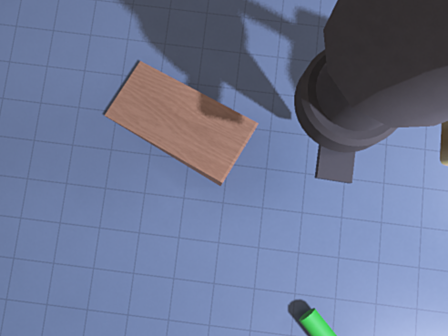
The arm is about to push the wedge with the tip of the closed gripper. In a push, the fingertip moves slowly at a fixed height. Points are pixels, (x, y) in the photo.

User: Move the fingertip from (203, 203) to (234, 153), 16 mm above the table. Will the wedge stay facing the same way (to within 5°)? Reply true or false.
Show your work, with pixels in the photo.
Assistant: In the photo, it goes mostly up.
The center of mass is at (195, 130).
The push's line passes right of the center of mass.
Pushing up, right of the center of mass, turns it counterclockwise.
Answer: false
